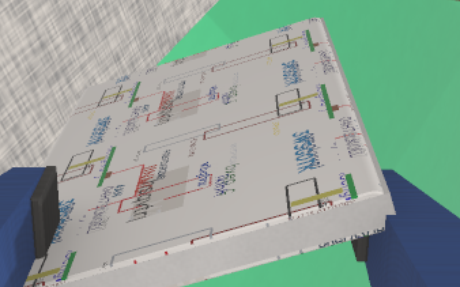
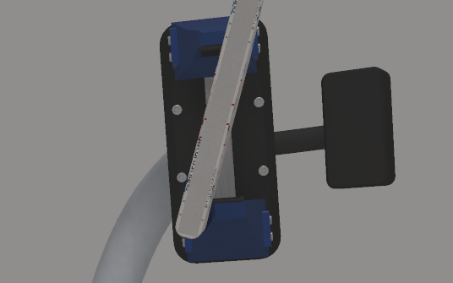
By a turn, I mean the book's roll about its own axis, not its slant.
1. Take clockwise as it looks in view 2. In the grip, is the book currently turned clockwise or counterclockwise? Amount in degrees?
clockwise, 18 deg
